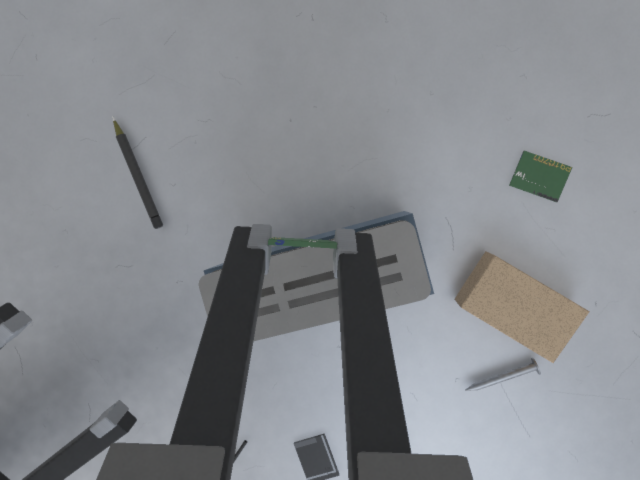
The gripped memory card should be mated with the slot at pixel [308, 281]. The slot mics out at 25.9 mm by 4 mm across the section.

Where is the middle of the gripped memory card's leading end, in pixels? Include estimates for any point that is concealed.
(302,241)

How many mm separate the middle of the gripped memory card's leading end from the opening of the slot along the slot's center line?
Unclear when looking along the axis: roughly 26 to 50 mm. A side view would settle it.

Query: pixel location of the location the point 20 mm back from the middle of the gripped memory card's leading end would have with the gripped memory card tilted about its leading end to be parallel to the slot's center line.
(294,245)

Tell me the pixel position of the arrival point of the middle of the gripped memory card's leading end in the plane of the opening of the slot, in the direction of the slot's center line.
(313,236)

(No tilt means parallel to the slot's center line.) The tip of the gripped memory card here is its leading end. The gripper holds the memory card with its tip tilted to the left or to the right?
The tip is tilted to the left.

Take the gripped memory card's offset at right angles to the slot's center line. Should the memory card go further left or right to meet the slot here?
left

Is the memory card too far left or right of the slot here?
right

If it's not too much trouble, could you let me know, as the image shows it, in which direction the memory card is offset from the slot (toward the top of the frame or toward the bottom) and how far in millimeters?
Toward the top of the frame, 22 mm

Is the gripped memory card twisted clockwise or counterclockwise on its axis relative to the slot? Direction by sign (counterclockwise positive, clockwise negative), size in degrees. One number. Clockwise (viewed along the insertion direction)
-19

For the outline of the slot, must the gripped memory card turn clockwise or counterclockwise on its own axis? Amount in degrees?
19 deg counterclockwise

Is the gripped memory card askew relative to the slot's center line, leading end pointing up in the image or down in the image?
Down

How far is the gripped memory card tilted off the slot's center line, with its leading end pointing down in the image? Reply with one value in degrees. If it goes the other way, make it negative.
3

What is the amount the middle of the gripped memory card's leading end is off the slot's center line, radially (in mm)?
22
